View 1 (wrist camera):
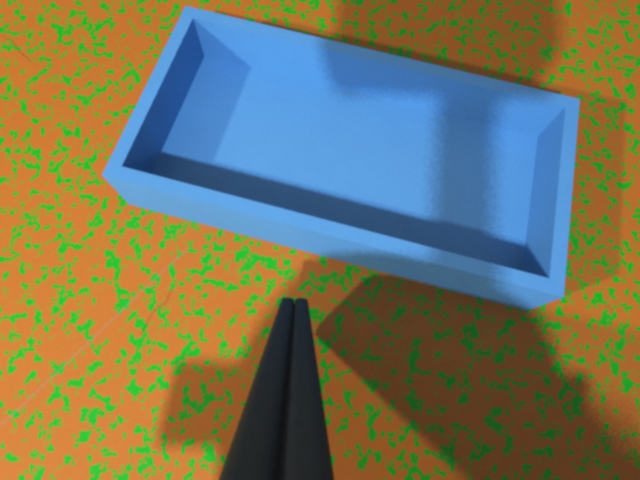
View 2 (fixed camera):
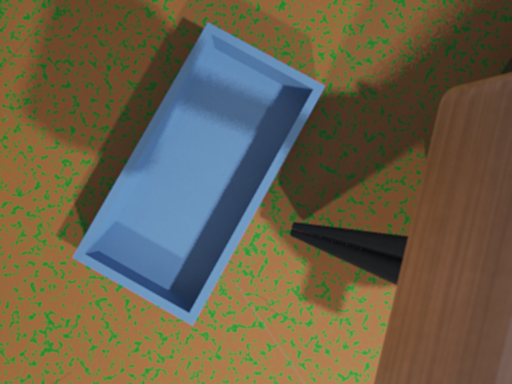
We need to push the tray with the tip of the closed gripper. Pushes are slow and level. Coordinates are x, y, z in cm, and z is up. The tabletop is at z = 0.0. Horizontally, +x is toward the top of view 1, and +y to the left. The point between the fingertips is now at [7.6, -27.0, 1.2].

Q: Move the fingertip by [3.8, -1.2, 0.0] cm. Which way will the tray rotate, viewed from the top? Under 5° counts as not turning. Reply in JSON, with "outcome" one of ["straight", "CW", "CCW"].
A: {"outcome": "straight"}

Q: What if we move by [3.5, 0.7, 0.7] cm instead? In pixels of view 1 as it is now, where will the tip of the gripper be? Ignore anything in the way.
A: [269, 186]

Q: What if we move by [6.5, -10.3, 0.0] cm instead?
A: [622, 114]
